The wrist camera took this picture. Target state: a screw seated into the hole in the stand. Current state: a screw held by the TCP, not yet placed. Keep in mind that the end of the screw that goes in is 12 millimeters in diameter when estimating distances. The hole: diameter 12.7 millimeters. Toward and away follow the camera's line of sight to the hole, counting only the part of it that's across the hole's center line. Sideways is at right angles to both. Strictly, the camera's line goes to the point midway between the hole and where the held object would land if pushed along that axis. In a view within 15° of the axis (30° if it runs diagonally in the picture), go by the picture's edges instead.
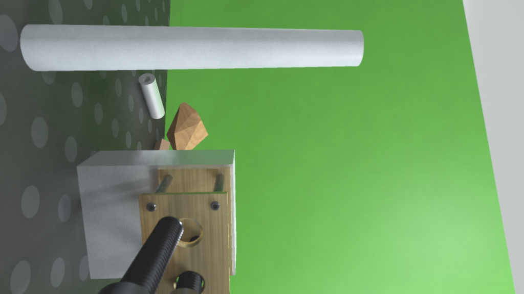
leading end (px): [170, 227]
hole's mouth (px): [186, 232]
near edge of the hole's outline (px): [191, 220]
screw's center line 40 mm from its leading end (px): [141, 280]
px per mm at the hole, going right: 2.2
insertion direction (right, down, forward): [-0.05, -0.24, 0.97]
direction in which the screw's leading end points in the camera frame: [0.00, -0.23, 0.97]
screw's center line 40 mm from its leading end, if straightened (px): [147, 282]
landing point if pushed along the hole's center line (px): [173, 221]
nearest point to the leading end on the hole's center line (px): [184, 240]

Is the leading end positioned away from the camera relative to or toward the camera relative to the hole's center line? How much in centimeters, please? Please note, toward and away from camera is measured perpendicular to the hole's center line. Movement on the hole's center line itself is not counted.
toward, 0.34 cm

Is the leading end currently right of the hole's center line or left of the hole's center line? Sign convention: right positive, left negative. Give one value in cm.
-0.76

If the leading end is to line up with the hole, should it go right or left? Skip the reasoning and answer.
right

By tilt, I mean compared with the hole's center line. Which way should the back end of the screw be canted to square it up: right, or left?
It should be canted right.

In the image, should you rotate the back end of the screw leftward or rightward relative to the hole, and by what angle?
Rightward, 2.9°
